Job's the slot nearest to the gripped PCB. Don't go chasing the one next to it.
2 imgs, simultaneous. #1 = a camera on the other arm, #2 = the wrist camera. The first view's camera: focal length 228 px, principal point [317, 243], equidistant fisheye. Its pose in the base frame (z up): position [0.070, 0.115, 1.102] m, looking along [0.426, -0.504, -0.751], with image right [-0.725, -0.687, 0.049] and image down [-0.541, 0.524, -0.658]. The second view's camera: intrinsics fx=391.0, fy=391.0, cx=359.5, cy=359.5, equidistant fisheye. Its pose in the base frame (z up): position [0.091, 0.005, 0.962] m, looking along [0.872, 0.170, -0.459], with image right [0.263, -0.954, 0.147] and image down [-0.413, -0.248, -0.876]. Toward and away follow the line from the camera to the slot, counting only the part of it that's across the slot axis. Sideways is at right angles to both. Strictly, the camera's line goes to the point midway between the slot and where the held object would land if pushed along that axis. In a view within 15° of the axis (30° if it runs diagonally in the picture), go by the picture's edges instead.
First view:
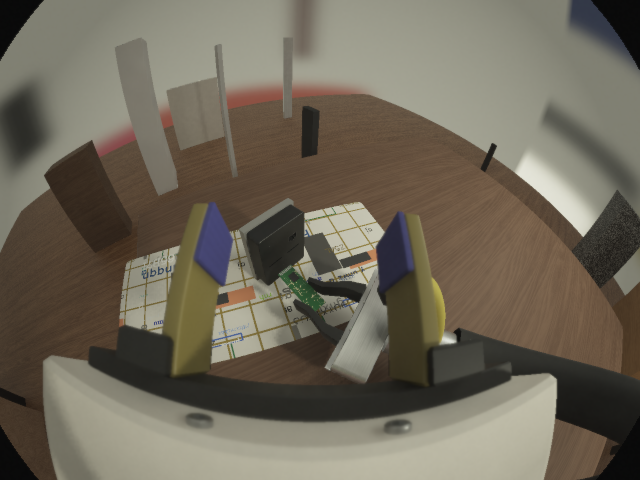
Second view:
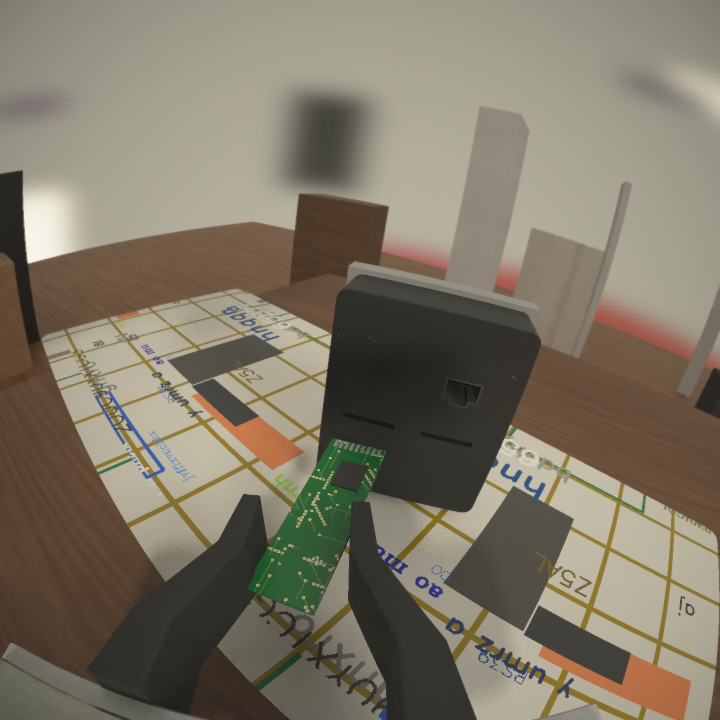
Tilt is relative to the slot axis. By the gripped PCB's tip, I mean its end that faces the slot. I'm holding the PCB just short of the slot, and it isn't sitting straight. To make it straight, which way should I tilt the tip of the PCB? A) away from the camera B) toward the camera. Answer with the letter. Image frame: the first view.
A
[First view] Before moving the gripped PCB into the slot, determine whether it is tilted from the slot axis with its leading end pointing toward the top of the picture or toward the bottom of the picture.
up
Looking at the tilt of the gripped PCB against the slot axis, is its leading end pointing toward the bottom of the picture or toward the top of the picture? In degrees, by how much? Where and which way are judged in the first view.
8° up
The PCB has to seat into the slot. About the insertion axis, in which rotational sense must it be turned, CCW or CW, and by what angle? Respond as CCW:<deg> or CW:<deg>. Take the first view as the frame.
CW:7
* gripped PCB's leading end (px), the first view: [284, 269]
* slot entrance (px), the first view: [275, 262]
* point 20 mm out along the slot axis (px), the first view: [286, 271]
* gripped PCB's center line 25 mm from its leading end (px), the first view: [297, 284]
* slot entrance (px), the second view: [368, 420]
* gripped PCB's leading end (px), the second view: [359, 445]
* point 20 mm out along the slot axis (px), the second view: [356, 451]
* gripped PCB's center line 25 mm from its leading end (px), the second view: [332, 497]
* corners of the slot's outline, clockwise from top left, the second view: [343, 411], [394, 425], [393, 429], [342, 416]
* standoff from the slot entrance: 16 mm
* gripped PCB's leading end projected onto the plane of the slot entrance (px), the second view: [368, 420]
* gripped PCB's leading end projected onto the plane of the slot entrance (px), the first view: [275, 262]
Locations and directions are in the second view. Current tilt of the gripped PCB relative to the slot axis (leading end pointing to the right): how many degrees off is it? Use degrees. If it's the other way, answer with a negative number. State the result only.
4
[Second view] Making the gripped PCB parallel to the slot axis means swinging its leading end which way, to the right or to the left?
left
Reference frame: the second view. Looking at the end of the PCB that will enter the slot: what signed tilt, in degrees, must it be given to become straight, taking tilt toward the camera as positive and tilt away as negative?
-8°
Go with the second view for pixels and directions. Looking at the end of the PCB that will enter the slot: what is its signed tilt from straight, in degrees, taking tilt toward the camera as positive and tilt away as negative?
8°
